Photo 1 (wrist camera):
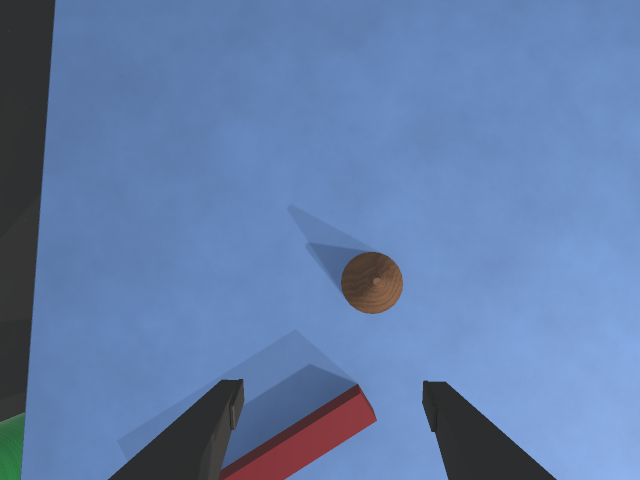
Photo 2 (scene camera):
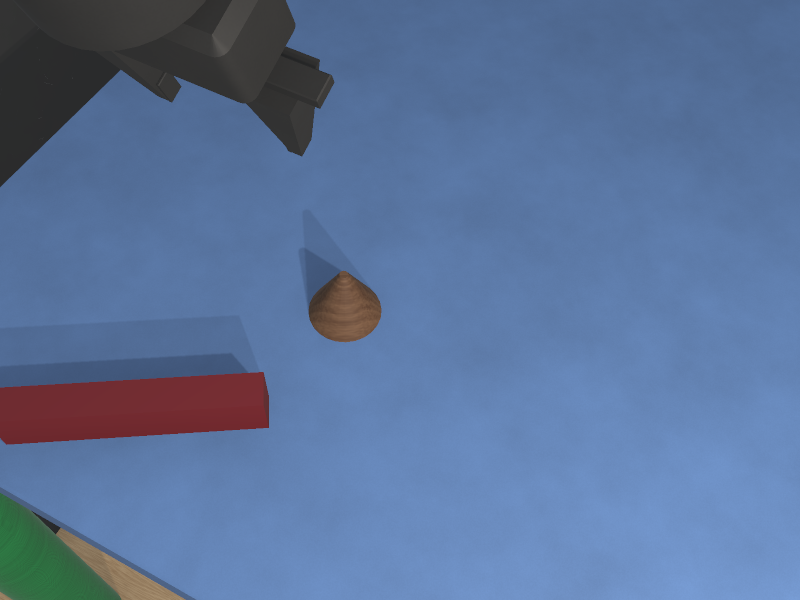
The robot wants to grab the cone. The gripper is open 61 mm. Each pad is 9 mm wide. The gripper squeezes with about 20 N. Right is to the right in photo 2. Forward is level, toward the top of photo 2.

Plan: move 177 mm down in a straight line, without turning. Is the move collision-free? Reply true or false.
true
